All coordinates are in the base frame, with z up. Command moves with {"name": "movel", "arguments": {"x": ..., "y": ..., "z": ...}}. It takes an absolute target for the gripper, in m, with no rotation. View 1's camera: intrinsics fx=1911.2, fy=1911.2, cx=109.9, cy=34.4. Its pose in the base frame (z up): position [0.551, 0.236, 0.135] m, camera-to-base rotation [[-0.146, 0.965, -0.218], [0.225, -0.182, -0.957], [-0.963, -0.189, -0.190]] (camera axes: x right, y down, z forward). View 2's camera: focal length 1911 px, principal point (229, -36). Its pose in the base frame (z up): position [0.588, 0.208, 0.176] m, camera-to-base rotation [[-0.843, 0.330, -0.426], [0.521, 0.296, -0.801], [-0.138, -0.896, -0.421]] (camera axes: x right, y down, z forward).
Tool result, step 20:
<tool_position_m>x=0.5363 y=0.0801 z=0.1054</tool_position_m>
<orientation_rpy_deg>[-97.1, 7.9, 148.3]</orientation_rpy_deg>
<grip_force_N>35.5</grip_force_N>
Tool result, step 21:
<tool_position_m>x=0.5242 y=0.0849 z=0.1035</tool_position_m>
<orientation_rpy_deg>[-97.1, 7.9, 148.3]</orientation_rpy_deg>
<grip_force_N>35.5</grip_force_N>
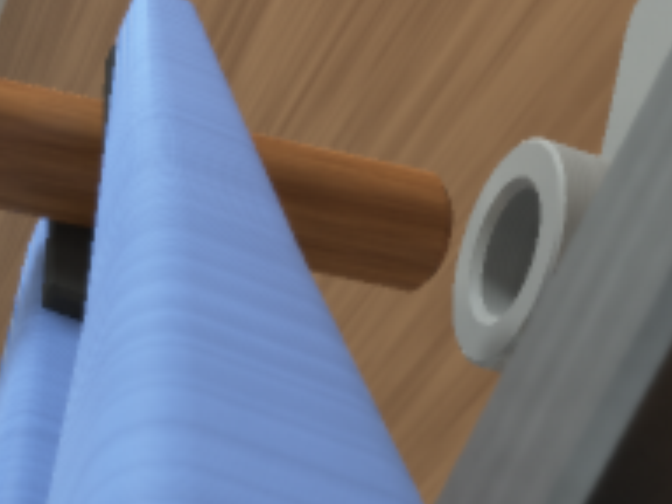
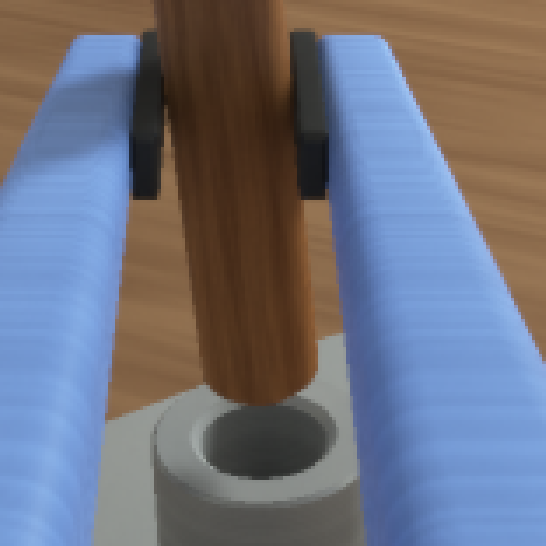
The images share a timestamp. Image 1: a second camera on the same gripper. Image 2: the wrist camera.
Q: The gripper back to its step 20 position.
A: {"name": "movel", "arguments": {"x": 0.5363, "y": 0.0801, "z": 0.1054}}
